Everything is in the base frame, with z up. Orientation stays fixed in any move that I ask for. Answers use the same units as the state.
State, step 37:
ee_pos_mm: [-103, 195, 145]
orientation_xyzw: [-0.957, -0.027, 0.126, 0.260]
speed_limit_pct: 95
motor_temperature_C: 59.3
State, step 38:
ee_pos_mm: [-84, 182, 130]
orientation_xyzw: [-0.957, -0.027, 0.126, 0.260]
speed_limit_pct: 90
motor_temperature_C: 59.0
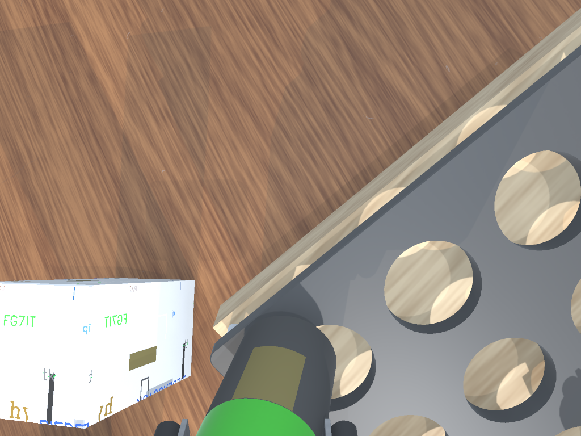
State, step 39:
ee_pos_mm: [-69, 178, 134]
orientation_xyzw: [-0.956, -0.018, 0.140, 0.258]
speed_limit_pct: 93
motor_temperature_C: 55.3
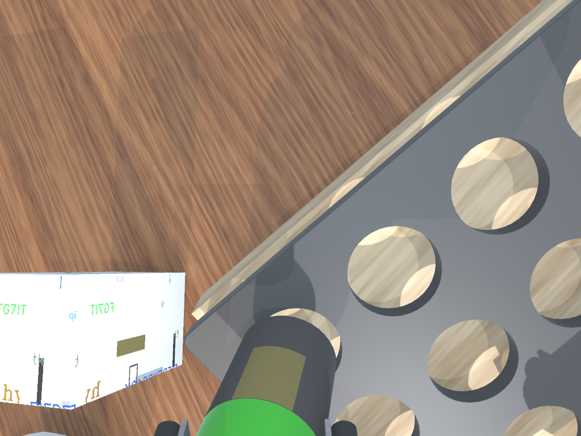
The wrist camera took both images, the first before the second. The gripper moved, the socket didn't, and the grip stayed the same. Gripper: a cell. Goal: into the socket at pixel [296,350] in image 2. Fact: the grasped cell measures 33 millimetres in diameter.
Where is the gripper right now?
[-69, 178, 134]

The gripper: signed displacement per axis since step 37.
[34, -17, -11]

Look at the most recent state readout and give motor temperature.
55.3 C
